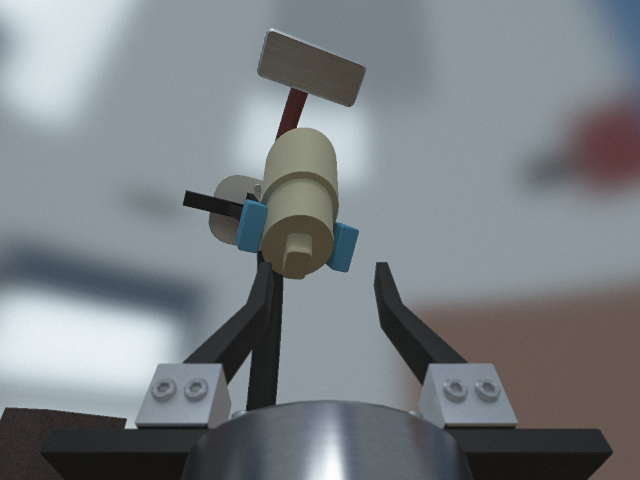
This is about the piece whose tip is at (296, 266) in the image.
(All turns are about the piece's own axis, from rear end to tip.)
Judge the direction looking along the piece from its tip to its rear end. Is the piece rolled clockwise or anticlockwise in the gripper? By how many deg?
anticlockwise, 10°
